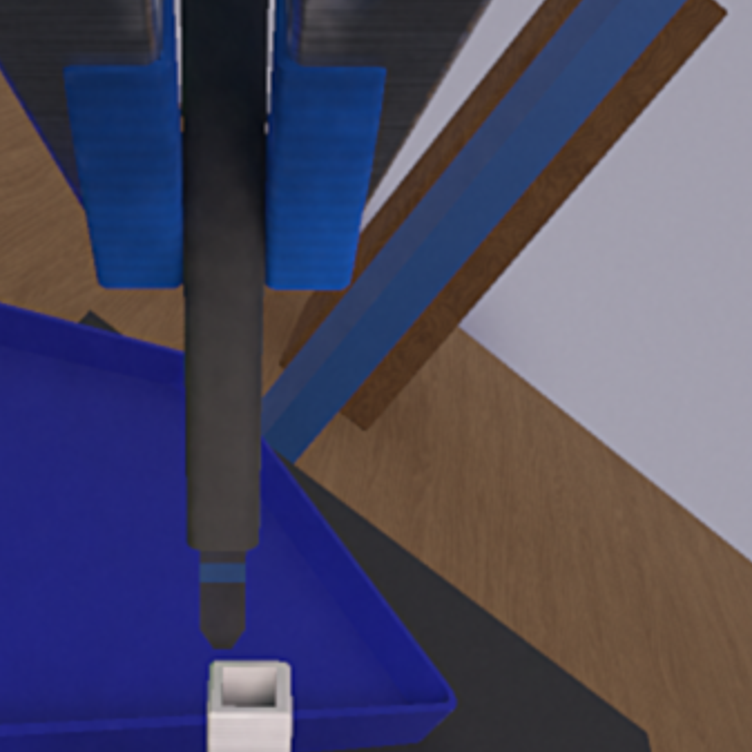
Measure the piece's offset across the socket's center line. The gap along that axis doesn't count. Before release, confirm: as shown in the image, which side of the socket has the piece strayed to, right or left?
Left
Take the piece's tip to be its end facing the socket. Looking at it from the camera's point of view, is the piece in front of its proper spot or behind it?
behind
